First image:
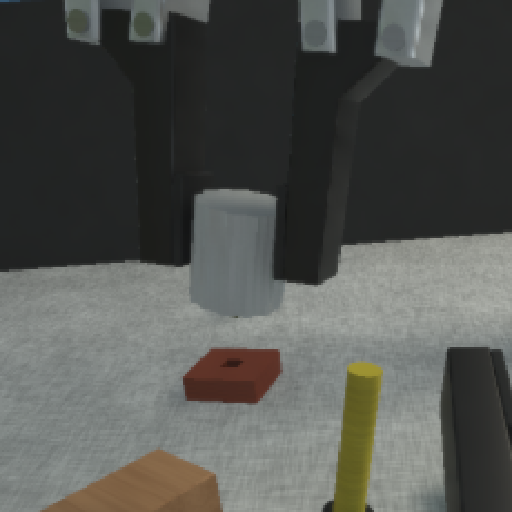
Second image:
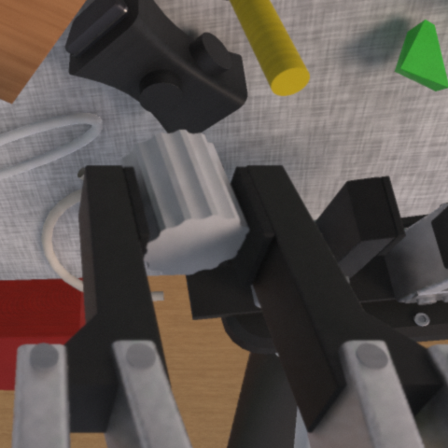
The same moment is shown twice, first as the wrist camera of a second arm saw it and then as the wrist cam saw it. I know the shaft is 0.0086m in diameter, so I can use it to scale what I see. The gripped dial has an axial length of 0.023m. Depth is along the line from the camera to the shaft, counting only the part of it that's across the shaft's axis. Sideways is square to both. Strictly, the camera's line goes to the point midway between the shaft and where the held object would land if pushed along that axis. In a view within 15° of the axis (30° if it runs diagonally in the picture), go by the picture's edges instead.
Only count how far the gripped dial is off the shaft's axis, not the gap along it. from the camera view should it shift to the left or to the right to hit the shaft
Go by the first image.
to the right
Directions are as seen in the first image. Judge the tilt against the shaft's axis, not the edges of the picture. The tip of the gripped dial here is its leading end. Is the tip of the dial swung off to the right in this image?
No.
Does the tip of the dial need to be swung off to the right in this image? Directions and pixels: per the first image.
Yes.
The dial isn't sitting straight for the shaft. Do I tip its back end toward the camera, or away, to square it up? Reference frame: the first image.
Away
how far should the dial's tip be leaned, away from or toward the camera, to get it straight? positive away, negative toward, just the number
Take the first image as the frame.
-1.8°
